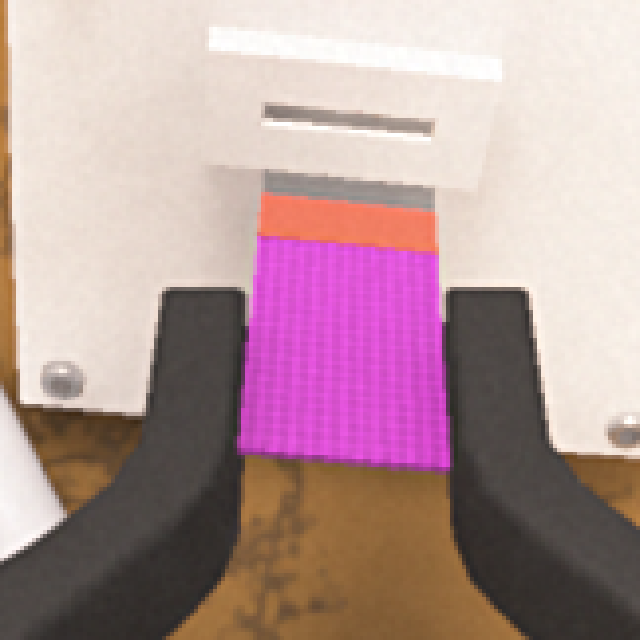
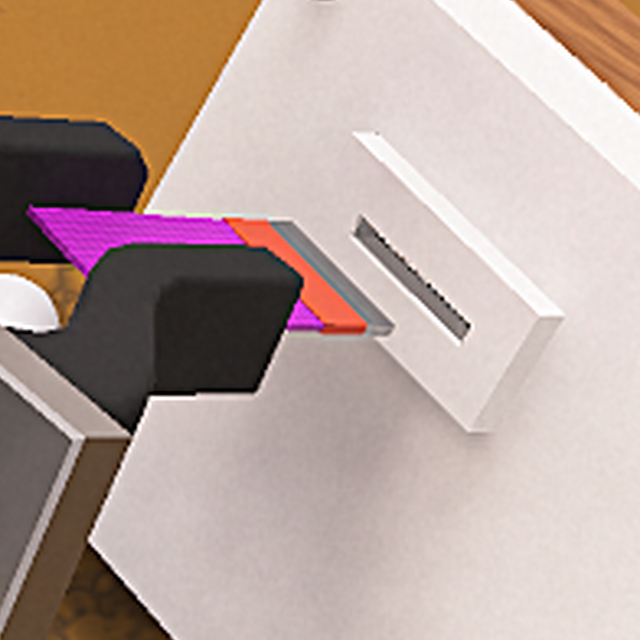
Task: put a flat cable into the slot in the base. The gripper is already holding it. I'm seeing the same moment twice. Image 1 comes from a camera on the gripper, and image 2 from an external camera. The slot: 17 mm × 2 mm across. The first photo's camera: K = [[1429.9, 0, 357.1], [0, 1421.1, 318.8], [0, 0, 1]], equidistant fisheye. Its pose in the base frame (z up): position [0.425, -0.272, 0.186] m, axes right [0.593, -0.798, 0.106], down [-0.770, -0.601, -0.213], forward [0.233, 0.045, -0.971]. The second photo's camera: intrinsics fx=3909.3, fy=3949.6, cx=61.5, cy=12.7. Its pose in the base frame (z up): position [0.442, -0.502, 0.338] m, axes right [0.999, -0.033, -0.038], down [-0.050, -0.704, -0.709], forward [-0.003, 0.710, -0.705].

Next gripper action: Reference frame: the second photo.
It's lined up and straight, so guide it straight in.
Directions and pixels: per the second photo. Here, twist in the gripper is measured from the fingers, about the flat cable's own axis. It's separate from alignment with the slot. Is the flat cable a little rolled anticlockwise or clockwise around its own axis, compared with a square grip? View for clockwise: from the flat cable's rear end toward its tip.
clockwise
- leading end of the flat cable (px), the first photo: [348, 183]
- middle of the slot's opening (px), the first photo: [347, 121]
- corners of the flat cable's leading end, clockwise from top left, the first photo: [263, 169], [433, 187], [431, 197], [262, 179]
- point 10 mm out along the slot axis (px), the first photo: [347, 180]
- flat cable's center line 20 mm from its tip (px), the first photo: [346, 322]
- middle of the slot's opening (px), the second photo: [408, 279]
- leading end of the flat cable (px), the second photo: [340, 278]
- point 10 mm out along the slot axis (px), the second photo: [342, 277]
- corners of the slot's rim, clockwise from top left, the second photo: [360, 218], [468, 326], [458, 342], [350, 234]
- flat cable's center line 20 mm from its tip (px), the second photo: [199, 271]
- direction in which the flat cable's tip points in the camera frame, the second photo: [0.69, 0.08, 0.72]
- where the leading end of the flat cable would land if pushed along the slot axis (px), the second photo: [409, 280]
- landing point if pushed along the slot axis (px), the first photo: [348, 122]
